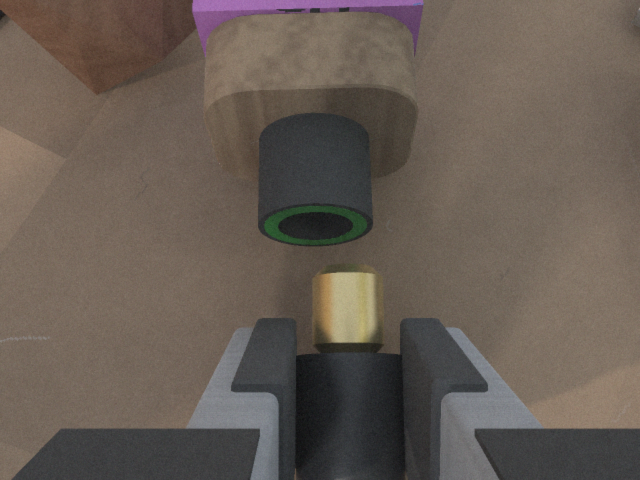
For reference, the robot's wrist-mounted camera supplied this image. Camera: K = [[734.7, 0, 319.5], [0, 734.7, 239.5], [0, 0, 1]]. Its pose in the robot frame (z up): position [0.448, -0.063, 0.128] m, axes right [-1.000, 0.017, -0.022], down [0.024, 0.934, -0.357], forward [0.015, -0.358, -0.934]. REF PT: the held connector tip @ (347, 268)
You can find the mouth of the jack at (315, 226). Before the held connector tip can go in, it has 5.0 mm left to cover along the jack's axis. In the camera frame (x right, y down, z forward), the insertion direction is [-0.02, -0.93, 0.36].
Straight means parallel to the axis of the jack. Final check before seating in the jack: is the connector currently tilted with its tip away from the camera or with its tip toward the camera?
It is tilted with its tip 8° toward the camera.
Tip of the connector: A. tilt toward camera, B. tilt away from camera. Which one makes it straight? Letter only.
B
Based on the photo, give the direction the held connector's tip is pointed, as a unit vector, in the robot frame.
[-0.02, -0.99, 0.15]
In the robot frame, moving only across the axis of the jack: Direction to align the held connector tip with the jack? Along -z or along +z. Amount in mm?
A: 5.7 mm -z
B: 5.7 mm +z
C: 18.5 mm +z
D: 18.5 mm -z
B
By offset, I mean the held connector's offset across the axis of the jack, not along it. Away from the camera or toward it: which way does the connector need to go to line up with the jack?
toward
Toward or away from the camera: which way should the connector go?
Toward the camera
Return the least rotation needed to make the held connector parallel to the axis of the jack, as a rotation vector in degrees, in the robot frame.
[8, 0, 1]
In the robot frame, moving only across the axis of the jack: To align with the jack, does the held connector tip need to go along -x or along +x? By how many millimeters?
+x, 4.9 mm
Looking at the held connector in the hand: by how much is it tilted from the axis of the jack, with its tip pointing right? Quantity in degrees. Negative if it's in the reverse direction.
+1
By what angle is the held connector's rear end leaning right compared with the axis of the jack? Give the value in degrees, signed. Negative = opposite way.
-1
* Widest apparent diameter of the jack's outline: 75 px
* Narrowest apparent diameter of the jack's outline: 28 px
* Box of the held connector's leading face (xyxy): [323, 263, 372, 272]
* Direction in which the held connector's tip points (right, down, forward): [0.00, -0.98, 0.22]
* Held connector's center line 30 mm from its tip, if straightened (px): (353, 462)
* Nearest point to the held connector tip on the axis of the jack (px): (316, 256)
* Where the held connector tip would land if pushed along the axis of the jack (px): (346, 238)
